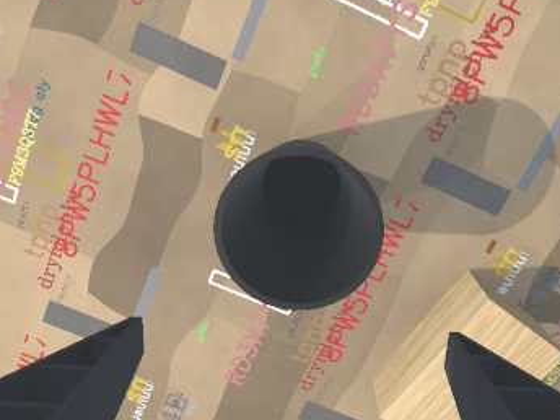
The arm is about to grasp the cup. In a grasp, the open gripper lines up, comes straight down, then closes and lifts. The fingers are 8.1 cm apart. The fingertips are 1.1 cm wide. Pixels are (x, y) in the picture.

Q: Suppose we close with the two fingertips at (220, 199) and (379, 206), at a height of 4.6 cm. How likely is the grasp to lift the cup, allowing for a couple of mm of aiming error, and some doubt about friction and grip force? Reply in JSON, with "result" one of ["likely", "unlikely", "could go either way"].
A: {"result": "likely"}
